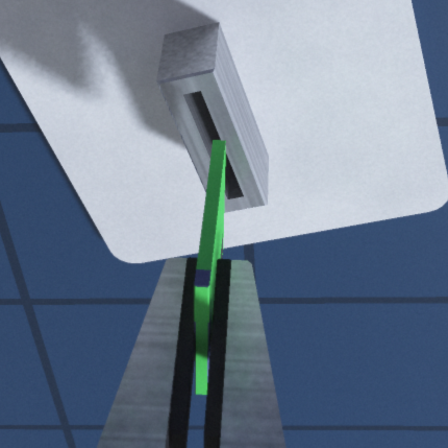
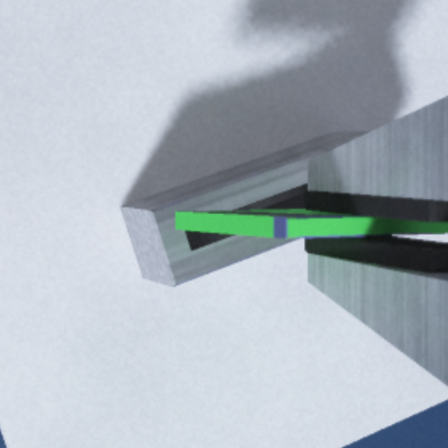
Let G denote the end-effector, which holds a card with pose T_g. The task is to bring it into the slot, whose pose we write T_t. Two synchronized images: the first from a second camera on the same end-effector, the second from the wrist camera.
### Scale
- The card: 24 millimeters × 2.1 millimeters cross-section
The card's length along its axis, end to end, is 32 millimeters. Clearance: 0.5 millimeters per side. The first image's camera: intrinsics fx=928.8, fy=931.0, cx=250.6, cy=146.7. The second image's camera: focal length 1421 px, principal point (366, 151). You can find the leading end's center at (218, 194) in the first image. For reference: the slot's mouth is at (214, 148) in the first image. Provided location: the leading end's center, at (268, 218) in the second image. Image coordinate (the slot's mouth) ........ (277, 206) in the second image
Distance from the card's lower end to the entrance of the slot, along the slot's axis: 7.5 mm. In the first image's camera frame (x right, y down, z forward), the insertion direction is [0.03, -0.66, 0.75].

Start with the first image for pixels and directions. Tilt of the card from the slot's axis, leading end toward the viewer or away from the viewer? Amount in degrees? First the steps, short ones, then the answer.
Leading end at (218, 194)
30 mm back along its center line: (202, 332)
If it were straight, that would be at (207, 338)
The difference has a component of 5.4 px toward the viewer
At about 4.26 px/mm, that's 5.4 / 4.26 = 1.3 mm
Its tail end leans asin(1.3 / 30) = 2° that way, so its leading end points away from the viewer
=> 2° away
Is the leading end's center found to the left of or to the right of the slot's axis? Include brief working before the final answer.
Leading end at (218, 194), slot at (214, 148)
Gap along the axis ≈ 7.5 mm
Pushed straight in, it lands at (220, 165)
Its miss has a component of 7.4 px to the right
Scale that way ≈ 5.73 px/mm
Offset = 7.4 / 5.73 = 1.3 mm
=> Right
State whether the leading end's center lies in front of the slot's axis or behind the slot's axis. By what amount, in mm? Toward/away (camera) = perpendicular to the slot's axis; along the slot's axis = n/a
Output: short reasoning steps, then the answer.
The first image: leading end at (218, 194), slot at (214, 148)
The second image: leading end at (268, 218), slot at (277, 206)
Let g be the gap along the axis, d the offset away from the first image's camera, and s the offset to the right in the first image
s ≈ 1.3 mm
In the first image it looks 7.9 mm out along the axis: 0.66 g + 0.75 d = 7.9
In the second image it looks -0.9 mm out along the axis: 0.36 g - 0.93 d + 0.05 s = -0.9
Solving: g = 7.5 mm, d = 3.9 mm
=> 3.9 mm behind
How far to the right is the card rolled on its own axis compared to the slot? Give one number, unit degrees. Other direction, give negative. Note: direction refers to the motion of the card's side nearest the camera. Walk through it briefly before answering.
Across its leading end, its midline runs from (212, 194) to (224, 195)
Matched to the slot, that would run from (212, 195) to (224, 193)
So it's rolled about 18° to the right
=> +18
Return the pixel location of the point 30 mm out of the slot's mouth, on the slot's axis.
(203, 281)
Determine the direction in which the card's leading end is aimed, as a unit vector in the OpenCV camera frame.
[0.05, -0.62, 0.78]
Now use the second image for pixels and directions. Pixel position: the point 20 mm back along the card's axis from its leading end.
(341, 222)
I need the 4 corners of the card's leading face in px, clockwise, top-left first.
(174, 211), (356, 207), (357, 224), (174, 229)
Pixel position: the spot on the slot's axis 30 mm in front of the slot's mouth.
(377, 216)
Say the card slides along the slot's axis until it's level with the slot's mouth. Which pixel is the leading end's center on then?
(247, 215)
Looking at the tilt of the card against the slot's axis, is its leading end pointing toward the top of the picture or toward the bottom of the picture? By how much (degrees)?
1° down
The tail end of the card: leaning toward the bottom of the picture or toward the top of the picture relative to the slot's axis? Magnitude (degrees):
1° up
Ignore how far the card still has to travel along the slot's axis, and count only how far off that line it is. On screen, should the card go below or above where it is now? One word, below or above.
above
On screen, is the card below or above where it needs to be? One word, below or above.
below
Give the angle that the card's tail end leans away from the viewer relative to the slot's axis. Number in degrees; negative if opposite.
+2
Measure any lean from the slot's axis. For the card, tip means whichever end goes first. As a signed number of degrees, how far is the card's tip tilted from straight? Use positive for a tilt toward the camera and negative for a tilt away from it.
+2°
